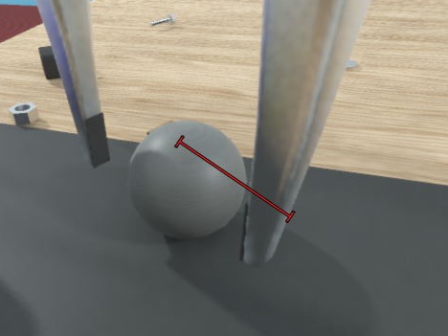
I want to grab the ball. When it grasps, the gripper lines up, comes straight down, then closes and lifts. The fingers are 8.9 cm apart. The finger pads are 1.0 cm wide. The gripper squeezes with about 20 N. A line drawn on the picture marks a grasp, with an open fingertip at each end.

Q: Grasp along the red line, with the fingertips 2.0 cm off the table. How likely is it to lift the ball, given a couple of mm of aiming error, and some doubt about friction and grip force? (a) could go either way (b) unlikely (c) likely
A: b
